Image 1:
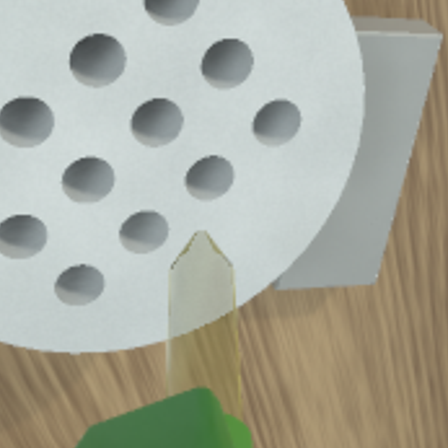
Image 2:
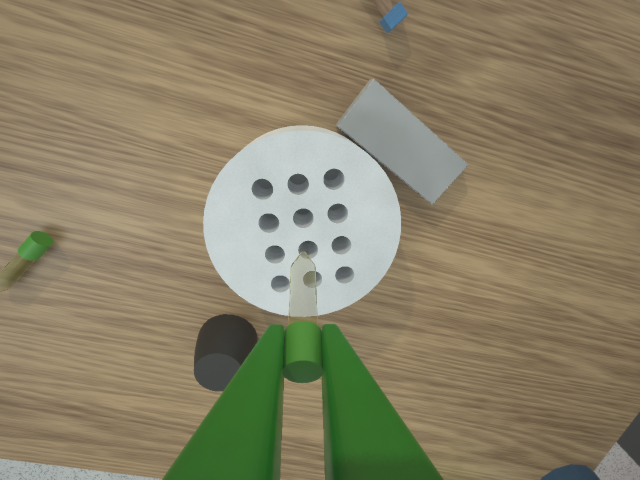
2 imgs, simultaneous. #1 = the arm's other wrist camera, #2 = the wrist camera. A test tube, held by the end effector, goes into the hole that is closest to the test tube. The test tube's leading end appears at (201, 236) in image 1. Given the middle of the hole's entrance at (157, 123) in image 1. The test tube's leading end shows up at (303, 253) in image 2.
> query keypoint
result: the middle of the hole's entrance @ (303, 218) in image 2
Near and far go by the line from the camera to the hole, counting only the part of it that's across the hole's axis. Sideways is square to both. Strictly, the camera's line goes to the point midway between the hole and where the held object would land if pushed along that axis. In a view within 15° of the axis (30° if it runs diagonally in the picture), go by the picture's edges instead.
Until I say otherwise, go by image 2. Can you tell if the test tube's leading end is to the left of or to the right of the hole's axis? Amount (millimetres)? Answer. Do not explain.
Left, 0.6 mm
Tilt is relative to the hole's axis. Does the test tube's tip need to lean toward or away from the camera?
It needs to lean away from the camera.
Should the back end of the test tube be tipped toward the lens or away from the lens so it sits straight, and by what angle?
Toward the lens, 17°
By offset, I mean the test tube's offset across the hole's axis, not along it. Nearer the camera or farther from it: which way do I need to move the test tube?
Nearer the camera.
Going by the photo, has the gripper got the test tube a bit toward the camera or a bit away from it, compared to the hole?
A bit away from the camera, 2.0 mm.
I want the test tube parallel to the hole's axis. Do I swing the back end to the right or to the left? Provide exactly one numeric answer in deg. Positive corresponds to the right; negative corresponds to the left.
1
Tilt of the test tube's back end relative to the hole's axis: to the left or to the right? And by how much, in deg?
Left, 1°
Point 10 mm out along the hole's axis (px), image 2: (303, 225)
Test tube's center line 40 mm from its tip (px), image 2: (303, 344)
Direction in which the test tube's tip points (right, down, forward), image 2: [-0.03, -0.61, 0.79]
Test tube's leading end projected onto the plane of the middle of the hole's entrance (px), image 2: (302, 222)
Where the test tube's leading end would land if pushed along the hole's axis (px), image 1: (146, 127)
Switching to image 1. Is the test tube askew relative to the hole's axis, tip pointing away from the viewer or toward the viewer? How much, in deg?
Toward, 1°
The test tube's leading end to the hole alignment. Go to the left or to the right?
Right
